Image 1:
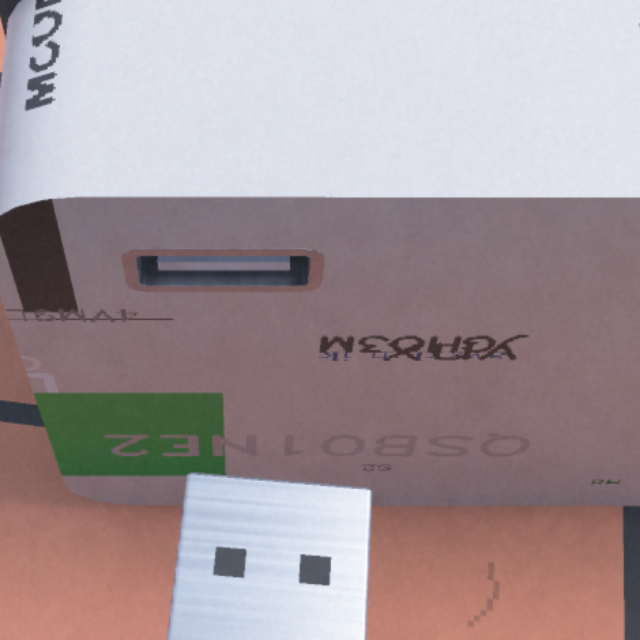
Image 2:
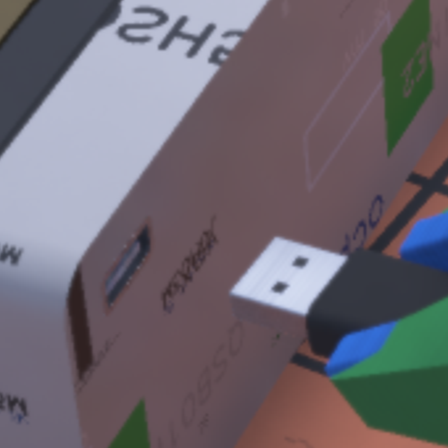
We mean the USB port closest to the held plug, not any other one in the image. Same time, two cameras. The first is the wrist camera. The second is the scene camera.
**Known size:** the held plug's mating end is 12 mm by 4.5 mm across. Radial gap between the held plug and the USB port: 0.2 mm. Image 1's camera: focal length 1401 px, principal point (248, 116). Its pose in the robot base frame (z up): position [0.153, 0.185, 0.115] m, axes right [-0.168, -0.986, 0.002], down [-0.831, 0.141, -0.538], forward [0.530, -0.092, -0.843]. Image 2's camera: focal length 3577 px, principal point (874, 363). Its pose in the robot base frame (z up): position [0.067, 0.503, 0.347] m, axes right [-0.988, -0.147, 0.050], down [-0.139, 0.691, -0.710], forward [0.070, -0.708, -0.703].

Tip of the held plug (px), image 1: (278, 492)
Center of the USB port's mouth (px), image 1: (223, 270)
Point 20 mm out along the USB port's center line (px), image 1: (220, 551)
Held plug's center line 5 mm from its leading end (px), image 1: (272, 567)
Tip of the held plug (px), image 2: (254, 276)
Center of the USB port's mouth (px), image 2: (127, 265)
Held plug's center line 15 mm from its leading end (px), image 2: (355, 305)
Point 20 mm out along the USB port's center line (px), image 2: (268, 304)
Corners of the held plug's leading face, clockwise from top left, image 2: (275, 235), (280, 261), (233, 318), (228, 292)
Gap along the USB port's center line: 0.0162 m
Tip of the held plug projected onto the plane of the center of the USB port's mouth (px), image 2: (140, 246)
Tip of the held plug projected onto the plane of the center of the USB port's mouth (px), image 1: (276, 269)
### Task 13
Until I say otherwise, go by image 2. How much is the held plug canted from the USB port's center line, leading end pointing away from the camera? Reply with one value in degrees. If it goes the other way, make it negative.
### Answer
+7
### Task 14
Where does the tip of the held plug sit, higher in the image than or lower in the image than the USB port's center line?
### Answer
Higher
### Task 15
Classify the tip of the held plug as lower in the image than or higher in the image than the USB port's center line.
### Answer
Higher
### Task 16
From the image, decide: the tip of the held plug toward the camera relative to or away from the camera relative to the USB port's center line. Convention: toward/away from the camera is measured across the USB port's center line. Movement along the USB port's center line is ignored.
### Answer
Away
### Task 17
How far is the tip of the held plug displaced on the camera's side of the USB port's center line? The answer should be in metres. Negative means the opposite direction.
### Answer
-0.0024
